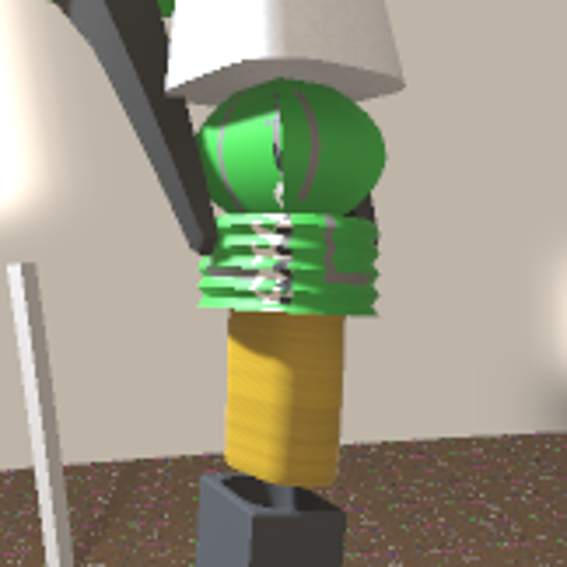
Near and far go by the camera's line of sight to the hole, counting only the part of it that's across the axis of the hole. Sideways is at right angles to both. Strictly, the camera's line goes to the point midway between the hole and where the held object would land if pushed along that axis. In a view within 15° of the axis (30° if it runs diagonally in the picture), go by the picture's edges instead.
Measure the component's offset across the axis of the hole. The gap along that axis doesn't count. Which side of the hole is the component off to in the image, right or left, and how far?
Right, 1 mm
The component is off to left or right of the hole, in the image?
Right
